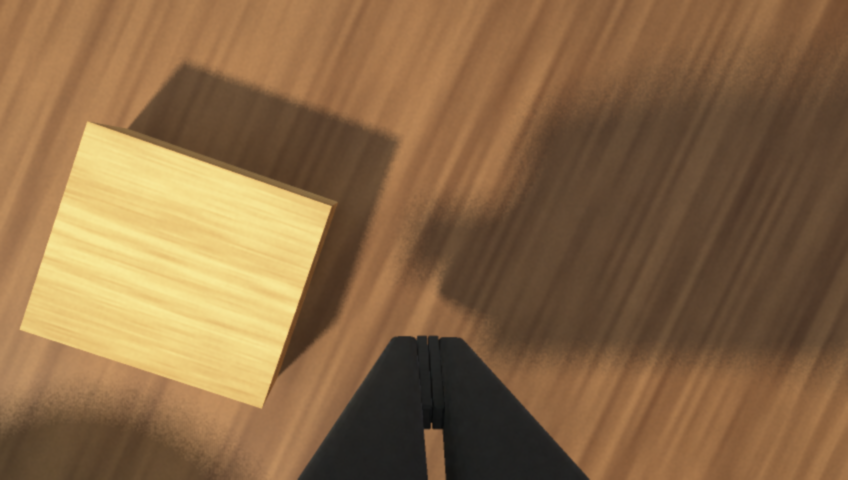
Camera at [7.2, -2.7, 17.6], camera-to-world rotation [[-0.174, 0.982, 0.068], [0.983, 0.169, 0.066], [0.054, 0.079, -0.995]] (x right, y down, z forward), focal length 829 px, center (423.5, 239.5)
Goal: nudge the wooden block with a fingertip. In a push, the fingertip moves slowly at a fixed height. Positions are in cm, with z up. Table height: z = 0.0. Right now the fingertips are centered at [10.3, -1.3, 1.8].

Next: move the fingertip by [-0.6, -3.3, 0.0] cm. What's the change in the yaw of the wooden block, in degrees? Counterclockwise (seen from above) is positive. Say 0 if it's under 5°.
0

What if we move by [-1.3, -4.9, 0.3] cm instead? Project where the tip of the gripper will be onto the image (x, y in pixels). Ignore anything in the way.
[179, 240]

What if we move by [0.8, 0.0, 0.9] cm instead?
[422, 398]
